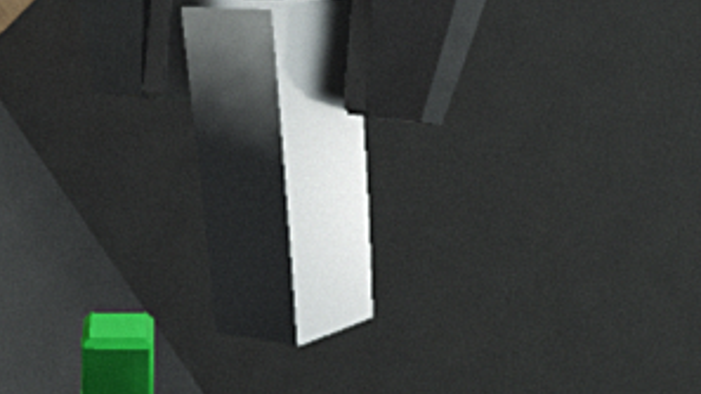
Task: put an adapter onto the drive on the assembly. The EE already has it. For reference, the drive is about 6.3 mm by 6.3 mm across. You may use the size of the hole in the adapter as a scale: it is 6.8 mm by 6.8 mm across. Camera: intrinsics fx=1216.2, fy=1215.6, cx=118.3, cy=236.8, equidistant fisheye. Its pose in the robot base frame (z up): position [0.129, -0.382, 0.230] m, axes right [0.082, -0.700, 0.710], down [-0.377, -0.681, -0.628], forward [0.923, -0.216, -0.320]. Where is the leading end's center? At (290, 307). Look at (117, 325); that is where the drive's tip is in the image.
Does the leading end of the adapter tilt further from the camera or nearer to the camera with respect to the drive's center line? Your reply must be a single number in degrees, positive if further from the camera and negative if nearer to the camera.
1
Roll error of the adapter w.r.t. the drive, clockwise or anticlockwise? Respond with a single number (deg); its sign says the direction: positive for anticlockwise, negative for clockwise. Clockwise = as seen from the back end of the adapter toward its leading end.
-31
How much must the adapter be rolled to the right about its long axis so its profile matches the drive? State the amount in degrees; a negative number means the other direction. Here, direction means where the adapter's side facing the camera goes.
31
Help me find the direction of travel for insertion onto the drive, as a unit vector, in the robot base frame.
[0.00, -0.71, -0.70]
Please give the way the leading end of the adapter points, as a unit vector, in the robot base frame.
[0.02, -0.79, -0.61]
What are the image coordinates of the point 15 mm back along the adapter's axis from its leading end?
(278, 144)
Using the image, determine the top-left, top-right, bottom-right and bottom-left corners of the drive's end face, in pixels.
(89, 312), (147, 312), (147, 338), (87, 338)
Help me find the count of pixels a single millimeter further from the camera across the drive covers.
5.0
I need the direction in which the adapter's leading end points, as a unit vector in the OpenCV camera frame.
[0.12, 0.92, 0.38]
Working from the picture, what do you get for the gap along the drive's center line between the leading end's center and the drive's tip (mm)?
2.9 mm
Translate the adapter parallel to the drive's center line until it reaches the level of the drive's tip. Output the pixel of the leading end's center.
(288, 337)
